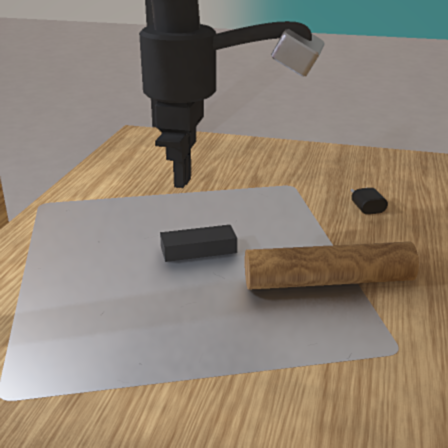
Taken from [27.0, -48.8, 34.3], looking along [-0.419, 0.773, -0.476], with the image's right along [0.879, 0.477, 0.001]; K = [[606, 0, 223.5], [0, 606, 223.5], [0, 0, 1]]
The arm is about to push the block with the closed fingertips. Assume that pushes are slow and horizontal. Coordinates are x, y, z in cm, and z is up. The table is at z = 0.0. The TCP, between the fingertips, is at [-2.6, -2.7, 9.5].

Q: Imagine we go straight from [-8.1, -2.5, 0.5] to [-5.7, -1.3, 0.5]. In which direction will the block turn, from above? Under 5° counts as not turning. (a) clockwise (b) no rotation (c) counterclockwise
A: b
